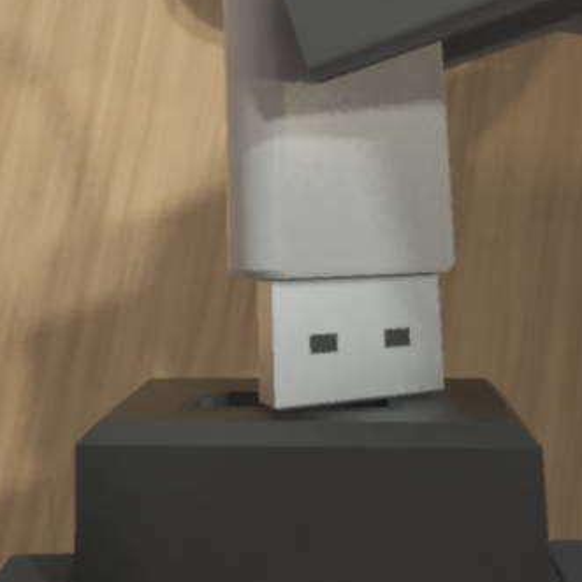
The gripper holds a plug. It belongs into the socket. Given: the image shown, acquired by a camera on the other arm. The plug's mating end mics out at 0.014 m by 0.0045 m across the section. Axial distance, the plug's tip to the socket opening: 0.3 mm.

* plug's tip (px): (348, 396)
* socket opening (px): (292, 400)
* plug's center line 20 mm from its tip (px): (338, 131)
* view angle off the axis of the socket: 77°
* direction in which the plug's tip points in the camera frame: [0.02, 0.99, -0.16]
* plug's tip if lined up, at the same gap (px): (292, 395)
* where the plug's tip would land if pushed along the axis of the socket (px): (348, 400)

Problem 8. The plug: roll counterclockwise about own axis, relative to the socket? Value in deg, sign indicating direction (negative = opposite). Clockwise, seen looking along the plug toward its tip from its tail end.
30

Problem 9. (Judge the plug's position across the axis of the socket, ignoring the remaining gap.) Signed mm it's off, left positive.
-4 mm

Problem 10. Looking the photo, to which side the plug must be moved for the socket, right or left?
Left

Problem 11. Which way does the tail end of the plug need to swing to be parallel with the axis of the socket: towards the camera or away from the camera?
towards

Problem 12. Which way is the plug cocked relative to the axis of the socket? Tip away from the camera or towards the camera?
towards

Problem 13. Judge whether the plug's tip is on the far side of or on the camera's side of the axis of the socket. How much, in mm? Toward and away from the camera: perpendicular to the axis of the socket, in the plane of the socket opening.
0 mm
